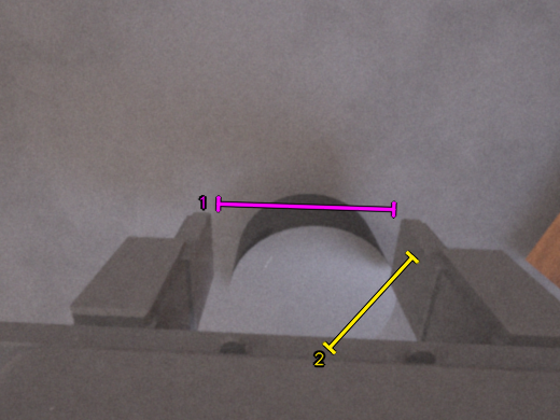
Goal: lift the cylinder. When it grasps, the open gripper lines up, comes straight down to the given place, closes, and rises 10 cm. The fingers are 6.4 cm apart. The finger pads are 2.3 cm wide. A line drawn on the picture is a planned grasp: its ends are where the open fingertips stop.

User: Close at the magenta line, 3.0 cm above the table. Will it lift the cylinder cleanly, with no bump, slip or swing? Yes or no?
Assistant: No
